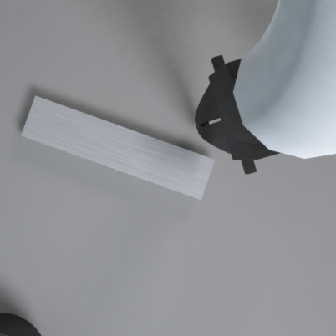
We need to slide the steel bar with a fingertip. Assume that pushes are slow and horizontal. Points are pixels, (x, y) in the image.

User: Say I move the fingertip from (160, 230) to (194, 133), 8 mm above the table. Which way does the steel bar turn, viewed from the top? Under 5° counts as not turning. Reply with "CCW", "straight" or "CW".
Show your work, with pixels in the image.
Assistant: In the image, it goes mostly up.
The center of mass is at (117, 147).
The push's line passes right of the center of mass.
Pushing up, right of the center of mass, turns it counterclockwise.
Answer: CCW
